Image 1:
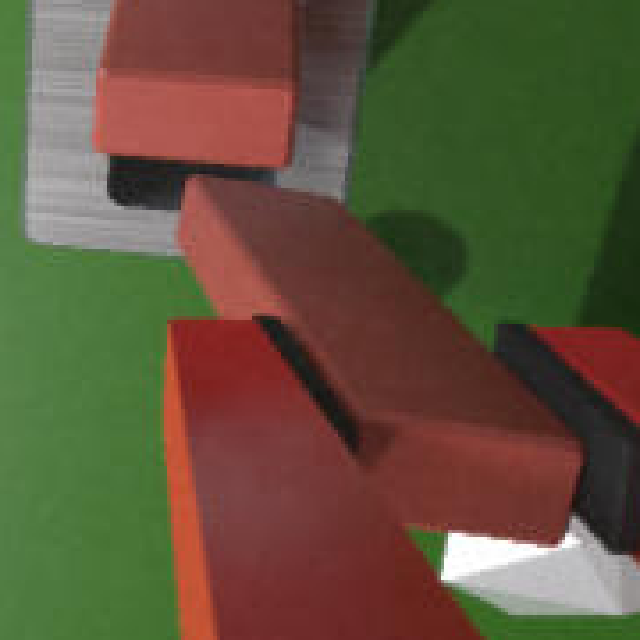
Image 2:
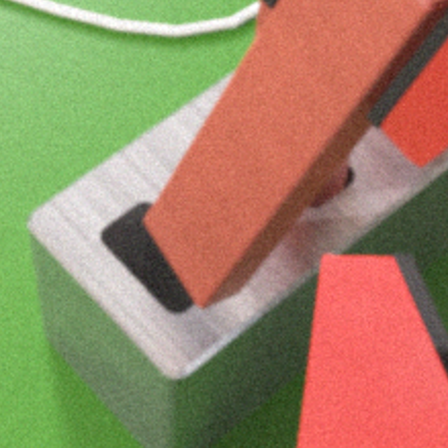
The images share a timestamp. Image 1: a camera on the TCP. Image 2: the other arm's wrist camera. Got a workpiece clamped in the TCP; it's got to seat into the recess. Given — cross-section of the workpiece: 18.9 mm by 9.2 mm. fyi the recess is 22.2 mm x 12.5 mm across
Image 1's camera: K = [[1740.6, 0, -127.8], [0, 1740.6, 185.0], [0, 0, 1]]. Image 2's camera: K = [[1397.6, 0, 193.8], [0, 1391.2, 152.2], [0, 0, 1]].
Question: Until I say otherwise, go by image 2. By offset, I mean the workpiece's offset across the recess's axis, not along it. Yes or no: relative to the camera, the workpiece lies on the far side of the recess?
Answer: No
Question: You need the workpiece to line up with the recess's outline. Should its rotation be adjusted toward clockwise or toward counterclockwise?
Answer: It should be adjusted toward counterclockwise.
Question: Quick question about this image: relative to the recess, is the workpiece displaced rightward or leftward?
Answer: It's displaced rightward.
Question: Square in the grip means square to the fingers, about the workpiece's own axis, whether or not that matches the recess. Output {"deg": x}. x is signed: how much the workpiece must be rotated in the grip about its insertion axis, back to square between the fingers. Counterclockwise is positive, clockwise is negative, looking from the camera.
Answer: {"deg": 8}
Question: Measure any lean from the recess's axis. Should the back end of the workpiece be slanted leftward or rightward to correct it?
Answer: It should be slanted leftward.
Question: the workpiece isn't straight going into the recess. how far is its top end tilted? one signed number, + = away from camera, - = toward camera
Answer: +2°
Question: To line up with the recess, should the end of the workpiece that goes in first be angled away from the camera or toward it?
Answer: away
